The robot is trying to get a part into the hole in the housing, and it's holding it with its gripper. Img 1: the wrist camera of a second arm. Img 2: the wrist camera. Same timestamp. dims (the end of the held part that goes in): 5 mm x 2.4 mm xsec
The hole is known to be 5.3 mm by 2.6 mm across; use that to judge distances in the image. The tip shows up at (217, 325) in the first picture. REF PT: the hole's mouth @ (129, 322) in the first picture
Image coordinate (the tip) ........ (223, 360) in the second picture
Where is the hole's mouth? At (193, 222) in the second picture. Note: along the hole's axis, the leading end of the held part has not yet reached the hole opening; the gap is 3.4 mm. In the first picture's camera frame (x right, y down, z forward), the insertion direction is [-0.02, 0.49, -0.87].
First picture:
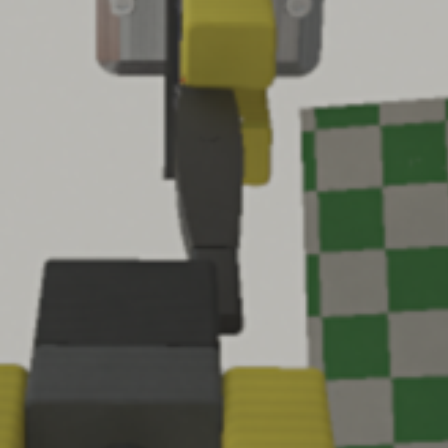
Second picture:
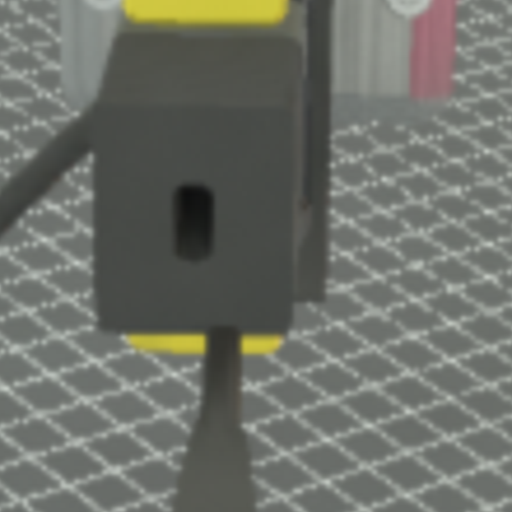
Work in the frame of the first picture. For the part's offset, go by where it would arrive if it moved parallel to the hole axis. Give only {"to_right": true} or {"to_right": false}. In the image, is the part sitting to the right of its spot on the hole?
{"to_right": true}
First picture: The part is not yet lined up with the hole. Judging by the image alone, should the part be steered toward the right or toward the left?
Toward the left
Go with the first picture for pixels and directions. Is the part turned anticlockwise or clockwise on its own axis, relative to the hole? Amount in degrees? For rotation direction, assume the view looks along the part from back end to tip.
0 degrees
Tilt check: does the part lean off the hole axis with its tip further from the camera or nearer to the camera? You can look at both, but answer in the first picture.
Nearer
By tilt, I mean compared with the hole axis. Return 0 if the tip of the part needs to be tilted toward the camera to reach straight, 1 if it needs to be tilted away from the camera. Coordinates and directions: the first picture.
1
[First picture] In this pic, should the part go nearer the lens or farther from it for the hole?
Nearer
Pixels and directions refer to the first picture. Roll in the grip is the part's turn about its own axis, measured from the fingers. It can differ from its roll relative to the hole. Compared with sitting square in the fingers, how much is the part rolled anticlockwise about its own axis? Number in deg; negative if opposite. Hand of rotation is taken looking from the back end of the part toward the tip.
0
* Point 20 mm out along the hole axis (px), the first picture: (133, 224)
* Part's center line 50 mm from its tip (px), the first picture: (207, 128)
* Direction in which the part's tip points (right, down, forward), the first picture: [-0.02, 0.47, -0.88]
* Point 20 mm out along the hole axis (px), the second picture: (173, 342)
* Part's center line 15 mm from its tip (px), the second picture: (219, 457)
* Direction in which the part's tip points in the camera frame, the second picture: [0.01, -0.48, 0.88]
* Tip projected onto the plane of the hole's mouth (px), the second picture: (226, 340)
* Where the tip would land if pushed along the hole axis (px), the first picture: (217, 343)
